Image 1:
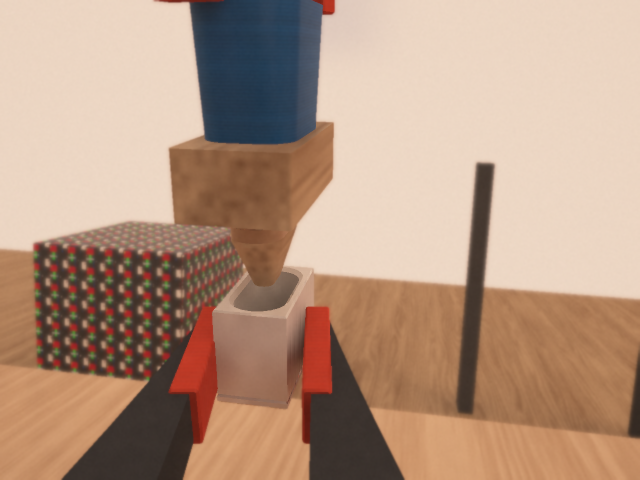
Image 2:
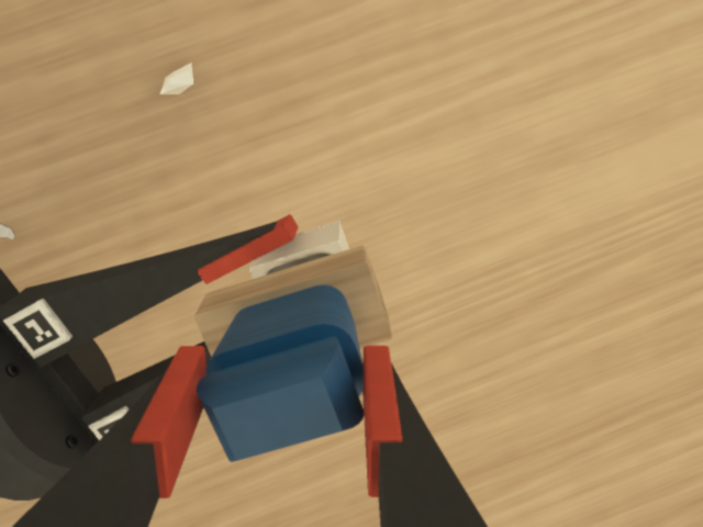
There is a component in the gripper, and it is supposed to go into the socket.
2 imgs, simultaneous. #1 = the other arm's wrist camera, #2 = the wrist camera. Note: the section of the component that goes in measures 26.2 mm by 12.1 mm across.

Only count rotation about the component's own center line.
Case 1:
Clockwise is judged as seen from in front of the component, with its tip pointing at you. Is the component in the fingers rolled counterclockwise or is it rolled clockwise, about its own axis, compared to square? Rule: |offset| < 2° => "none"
clockwise
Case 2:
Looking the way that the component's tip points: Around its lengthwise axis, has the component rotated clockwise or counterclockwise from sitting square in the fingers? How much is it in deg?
counterclockwise, 18°
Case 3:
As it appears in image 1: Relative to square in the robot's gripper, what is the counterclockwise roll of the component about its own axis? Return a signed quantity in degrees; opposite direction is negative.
+18
